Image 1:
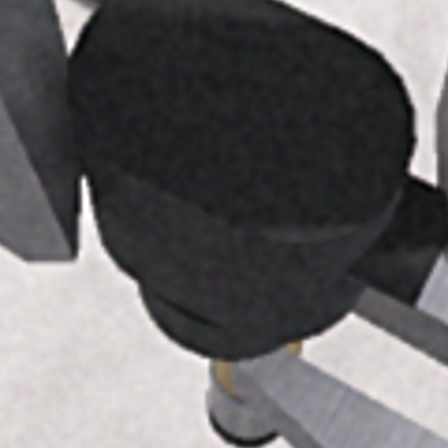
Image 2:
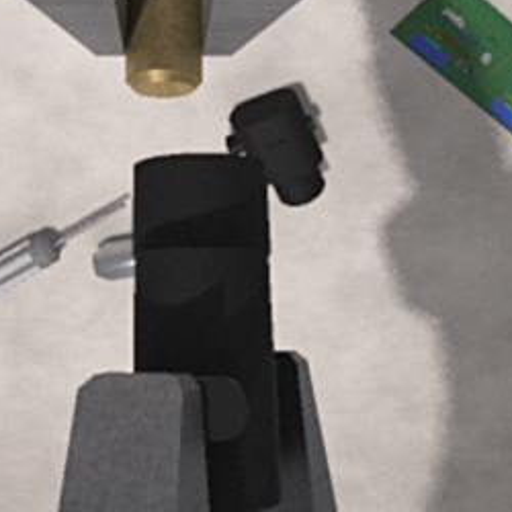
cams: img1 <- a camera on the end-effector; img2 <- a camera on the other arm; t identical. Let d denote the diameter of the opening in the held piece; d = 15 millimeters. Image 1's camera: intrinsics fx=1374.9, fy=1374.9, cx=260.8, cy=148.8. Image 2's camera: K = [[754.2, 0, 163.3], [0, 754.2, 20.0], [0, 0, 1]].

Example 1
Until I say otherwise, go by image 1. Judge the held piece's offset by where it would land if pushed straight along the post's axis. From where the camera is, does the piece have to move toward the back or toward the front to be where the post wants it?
back
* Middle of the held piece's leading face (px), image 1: (231, 268)
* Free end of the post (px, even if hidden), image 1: (267, 268)
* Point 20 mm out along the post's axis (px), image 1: (275, 216)
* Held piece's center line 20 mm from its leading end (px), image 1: (234, 213)
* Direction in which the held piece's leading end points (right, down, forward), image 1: [-0.04, 0.39, 0.92]
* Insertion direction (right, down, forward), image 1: [-0.04, 0.39, 0.92]
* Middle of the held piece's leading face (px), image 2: (199, 165)
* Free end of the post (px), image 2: (163, 89)
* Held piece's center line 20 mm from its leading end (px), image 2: (202, 283)
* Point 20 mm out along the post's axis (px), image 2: (163, 201)
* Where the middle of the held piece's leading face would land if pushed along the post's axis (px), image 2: (198, 93)
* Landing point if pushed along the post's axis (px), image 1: (229, 299)
